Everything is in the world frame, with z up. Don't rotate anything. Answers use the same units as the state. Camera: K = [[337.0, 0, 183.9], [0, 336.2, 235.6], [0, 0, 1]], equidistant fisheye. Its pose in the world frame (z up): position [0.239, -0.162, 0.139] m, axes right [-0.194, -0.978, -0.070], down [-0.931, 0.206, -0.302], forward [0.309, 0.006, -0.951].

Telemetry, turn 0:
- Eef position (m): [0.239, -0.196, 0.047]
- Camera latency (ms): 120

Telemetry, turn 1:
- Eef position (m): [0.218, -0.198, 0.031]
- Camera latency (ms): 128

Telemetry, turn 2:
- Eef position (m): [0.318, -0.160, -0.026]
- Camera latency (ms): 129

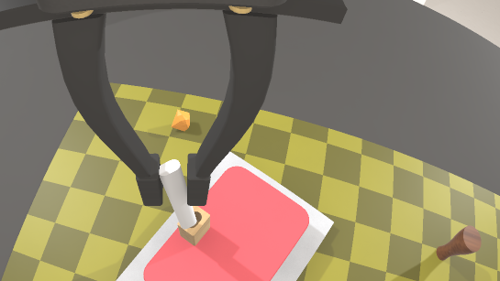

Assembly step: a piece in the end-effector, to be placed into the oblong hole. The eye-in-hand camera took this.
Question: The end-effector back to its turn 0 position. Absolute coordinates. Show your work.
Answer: Now at [0.318, -0.160, -0.026]
Move by [-0.079, -0.036, 0.073]
x: 0.318 - 0.079 = 0.239
y: -0.160 - 0.036 = -0.196
z: -0.026 + 0.073 = 0.047
So: [0.239, -0.196, 0.047]

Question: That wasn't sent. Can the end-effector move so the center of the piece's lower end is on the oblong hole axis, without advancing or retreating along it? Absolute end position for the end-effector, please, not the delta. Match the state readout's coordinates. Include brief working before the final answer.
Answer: Now at [0.318, -0.160, -0.026]
Move by [0.003, -0.004, 0.000]
x: 0.318 + 0.003 = 0.321
y: -0.160 - 0.004 = -0.164
z: -0.026 + 0.000 = -0.026
So: [0.321, -0.164, -0.026]
